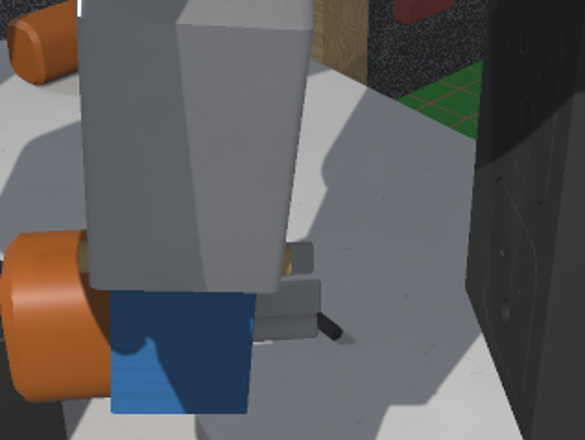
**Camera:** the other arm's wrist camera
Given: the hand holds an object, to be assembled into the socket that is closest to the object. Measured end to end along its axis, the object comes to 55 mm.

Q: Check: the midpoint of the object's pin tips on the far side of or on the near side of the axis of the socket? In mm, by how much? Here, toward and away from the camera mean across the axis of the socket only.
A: near side, 0.2 mm

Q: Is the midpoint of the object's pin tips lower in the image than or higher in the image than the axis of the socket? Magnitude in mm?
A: 0.0 mm

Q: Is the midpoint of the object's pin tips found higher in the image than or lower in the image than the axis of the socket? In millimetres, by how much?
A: 0.0 mm
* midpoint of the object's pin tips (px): (316, 299)
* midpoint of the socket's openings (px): (508, 286)
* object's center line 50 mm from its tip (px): (39, 317)
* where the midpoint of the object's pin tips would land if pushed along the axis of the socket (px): (508, 286)
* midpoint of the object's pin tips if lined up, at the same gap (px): (316, 299)
